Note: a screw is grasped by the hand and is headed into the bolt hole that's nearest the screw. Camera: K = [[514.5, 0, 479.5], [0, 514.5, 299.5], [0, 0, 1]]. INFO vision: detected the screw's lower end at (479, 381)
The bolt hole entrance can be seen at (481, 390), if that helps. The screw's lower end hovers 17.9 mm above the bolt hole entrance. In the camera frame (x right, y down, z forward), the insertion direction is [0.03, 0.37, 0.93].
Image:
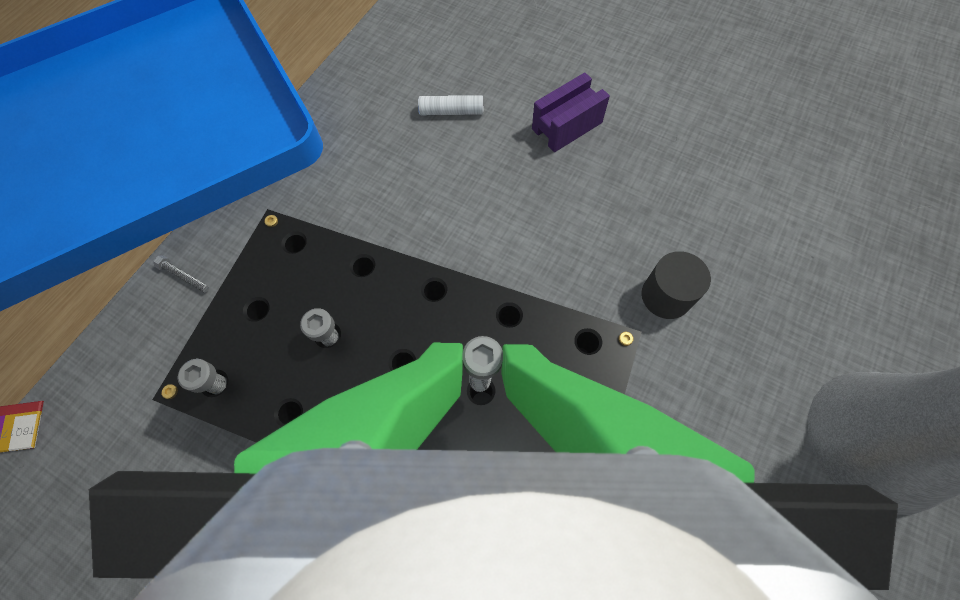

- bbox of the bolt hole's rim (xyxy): [469, 379, 492, 402]
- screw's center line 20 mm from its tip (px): (481, 370)
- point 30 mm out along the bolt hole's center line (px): (478, 372)
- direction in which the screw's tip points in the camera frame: [-0.02, 0.34, 0.94]
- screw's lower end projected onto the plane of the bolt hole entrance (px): (481, 391)
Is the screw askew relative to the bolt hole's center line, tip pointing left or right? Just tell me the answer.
left
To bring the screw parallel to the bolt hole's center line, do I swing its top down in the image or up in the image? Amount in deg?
2 degrees up
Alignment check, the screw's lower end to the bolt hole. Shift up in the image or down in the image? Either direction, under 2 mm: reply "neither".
neither
